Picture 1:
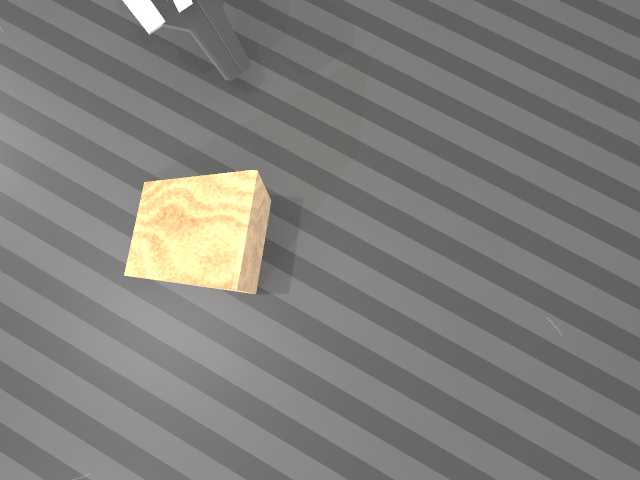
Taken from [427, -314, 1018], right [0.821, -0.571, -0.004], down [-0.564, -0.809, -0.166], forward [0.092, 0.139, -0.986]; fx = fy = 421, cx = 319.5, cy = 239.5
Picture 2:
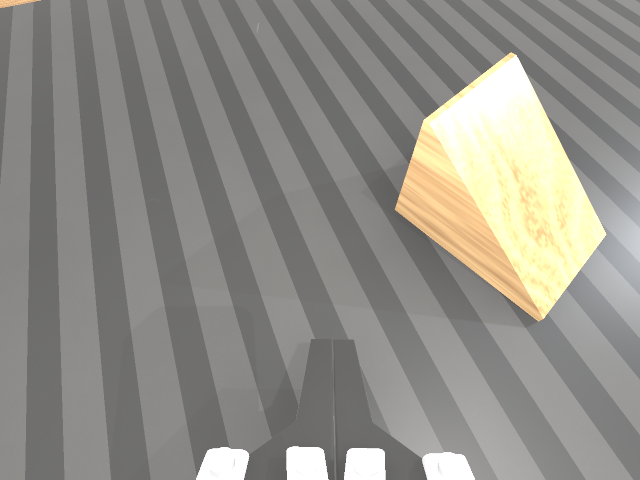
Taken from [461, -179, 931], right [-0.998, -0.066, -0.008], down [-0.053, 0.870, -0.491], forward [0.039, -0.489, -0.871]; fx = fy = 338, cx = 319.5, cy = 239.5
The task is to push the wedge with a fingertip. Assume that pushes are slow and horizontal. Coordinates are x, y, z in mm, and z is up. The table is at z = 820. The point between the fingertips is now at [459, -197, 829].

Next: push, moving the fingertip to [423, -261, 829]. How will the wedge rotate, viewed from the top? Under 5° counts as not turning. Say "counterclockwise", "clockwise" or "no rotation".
clockwise

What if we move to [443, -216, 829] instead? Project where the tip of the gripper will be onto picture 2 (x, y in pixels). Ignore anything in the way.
[387, 299]
